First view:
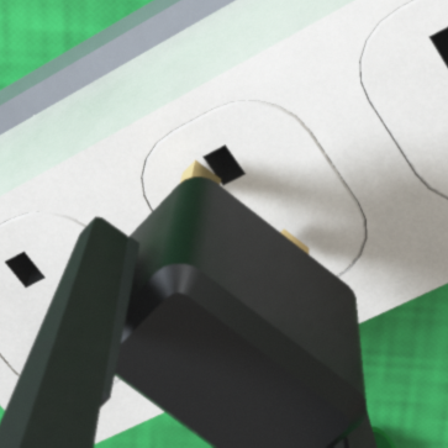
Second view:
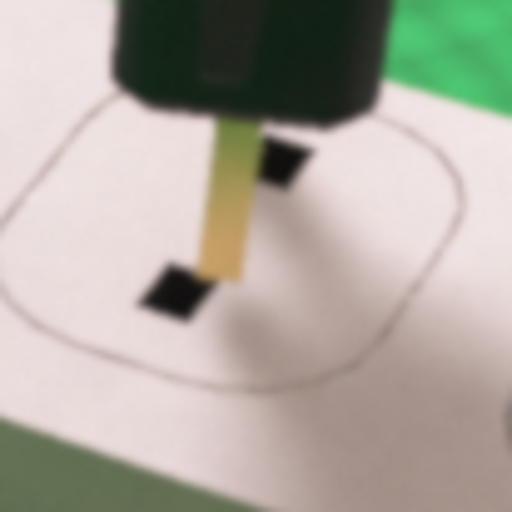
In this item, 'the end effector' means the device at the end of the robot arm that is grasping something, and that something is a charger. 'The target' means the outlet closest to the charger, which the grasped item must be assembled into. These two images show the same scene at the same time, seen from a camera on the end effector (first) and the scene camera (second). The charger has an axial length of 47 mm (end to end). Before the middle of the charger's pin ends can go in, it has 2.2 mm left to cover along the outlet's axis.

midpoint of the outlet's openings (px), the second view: [228, 225]
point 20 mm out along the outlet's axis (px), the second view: [251, 44]
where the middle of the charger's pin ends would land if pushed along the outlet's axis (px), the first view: [246, 202]
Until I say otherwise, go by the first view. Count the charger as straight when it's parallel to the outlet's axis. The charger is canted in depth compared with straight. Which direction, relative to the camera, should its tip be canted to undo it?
Toward the camera
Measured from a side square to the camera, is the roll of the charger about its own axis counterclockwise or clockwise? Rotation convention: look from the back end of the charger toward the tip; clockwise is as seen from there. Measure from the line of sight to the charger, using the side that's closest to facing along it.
clockwise
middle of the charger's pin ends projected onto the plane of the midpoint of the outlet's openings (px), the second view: [228, 212]
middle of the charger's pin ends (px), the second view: [230, 193]
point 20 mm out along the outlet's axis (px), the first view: [253, 274]
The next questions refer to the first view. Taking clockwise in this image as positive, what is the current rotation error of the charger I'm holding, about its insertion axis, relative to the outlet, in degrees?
-18°
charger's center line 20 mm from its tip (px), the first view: [239, 273]
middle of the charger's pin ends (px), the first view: [246, 209]
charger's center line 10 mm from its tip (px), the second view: [243, 100]
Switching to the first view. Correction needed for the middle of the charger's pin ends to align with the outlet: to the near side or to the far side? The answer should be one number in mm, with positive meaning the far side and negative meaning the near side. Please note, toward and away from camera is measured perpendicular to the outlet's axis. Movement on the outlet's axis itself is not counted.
1.1
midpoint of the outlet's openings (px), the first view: [254, 207]
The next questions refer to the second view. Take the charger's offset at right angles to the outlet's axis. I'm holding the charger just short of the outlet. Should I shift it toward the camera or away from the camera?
I should shift it toward the camera.
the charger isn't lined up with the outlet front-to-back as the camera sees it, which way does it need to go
forward, toward the camera
